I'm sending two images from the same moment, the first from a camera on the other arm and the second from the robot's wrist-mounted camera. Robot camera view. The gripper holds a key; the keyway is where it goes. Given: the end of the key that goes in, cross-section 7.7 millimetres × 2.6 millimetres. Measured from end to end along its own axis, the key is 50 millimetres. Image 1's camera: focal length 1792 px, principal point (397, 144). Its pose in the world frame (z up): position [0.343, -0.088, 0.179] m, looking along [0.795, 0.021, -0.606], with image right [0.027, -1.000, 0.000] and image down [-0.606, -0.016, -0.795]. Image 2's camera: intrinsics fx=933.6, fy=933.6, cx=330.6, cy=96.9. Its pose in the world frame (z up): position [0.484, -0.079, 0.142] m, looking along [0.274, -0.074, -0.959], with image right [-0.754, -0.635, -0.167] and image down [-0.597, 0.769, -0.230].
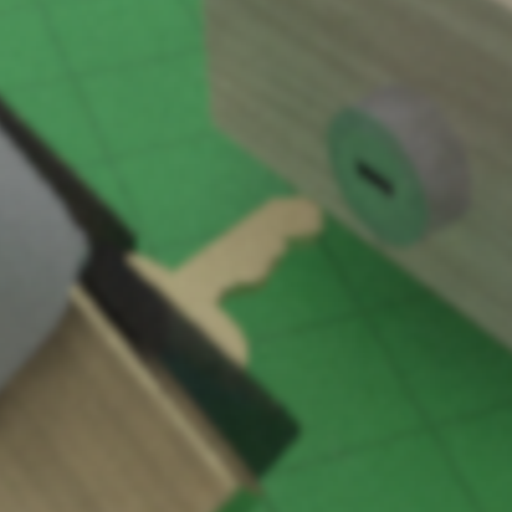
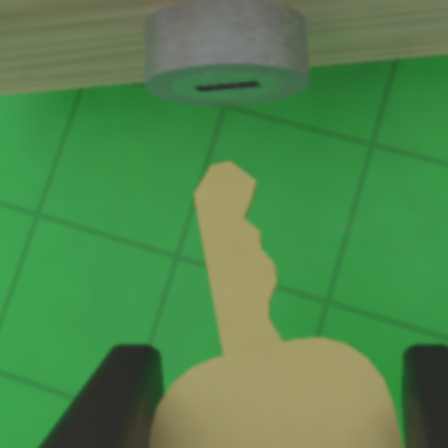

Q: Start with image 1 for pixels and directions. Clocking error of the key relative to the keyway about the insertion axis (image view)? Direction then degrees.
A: CW 10 deg

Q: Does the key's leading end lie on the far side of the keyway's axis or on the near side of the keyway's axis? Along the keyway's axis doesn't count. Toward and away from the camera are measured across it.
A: far side

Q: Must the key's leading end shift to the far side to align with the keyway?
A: no

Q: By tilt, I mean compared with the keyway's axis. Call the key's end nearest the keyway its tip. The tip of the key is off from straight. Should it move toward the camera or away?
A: toward

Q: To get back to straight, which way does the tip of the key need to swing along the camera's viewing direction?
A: Toward the camera
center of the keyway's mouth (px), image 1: (375, 178)
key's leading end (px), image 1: (312, 209)
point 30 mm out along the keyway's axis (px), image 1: (188, 279)
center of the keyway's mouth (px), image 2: (227, 86)
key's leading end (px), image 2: (222, 165)
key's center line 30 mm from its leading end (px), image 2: (271, 419)
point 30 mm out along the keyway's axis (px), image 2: (233, 336)
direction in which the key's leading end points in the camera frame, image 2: [-0.22, -0.94, 0.27]
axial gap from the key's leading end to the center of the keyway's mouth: 9.7 mm
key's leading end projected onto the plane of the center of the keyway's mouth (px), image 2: (220, 88)
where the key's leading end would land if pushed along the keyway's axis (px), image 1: (369, 178)

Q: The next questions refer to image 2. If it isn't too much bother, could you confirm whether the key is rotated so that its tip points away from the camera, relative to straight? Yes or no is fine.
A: Yes

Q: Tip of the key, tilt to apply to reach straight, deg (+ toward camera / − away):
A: 3°
